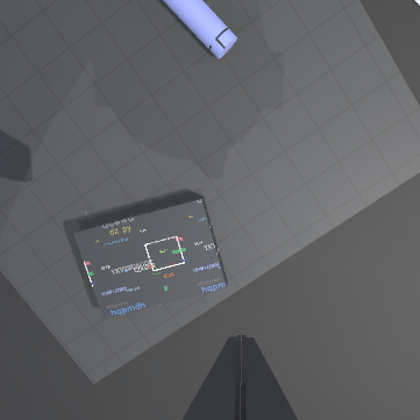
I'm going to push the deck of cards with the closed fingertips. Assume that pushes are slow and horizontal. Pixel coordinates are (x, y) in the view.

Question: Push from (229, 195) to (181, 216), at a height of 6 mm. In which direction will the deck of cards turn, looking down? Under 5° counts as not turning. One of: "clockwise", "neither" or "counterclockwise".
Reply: counterclockwise

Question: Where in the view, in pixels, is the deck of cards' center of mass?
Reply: (153, 258)
